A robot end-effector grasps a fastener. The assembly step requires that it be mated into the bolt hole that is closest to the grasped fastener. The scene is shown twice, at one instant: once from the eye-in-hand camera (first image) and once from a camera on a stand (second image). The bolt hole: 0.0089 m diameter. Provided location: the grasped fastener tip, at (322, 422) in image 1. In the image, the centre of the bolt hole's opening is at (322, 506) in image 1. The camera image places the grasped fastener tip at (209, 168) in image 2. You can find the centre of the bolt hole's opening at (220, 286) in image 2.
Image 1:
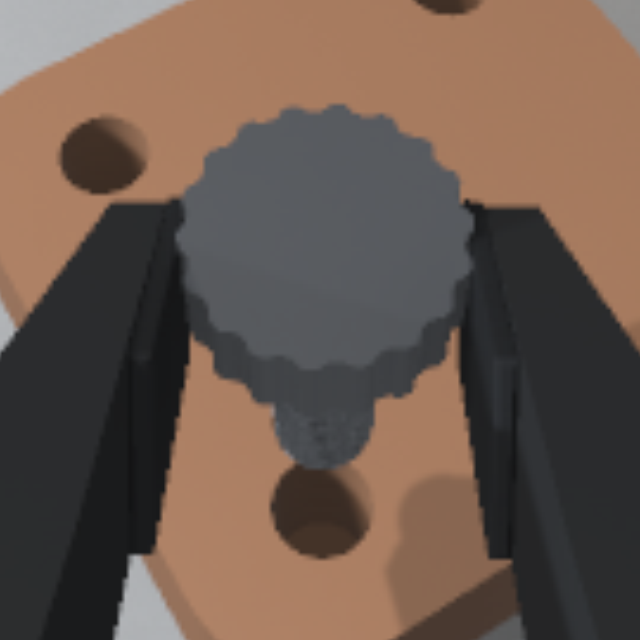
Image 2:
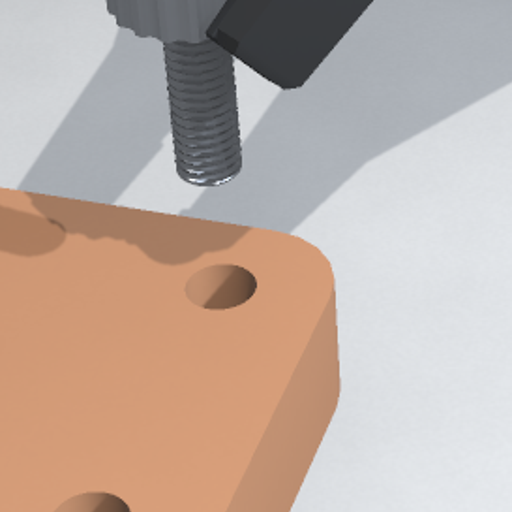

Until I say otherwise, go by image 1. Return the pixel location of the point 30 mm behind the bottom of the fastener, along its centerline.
(324, 237)

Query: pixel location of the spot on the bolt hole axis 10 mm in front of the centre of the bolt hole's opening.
(322, 462)

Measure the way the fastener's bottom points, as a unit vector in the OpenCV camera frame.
[0.00, 0.62, 0.78]

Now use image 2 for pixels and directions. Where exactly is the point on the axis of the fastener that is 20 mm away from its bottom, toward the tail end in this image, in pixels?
(195, 25)

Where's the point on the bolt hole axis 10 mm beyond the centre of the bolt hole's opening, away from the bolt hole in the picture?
(214, 222)

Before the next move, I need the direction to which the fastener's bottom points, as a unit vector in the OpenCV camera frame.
[0.00, 0.81, 0.58]

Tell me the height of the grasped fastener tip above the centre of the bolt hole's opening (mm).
18.1 mm

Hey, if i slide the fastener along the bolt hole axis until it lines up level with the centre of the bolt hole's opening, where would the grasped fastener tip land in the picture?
(220, 286)

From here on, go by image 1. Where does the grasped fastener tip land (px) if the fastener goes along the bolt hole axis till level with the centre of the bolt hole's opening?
(321, 506)

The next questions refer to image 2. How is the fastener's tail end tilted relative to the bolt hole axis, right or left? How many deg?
0 degrees
